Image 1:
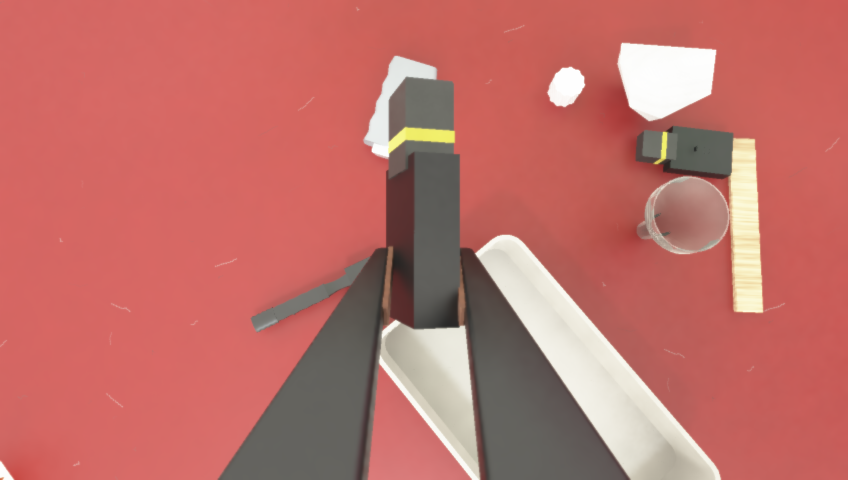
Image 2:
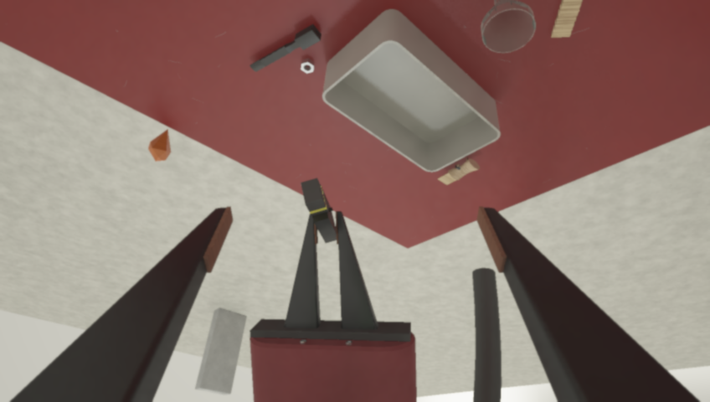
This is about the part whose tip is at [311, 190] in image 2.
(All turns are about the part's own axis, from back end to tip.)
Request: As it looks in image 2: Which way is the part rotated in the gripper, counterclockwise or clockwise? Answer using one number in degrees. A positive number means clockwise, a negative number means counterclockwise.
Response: -17
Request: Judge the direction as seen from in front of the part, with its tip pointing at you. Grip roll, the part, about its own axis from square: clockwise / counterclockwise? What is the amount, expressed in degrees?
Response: Counterclockwise, 17°
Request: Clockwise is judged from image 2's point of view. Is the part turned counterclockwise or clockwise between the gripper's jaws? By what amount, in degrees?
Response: Counterclockwise, 17°
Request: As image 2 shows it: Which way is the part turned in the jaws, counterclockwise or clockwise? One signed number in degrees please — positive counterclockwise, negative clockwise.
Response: 17
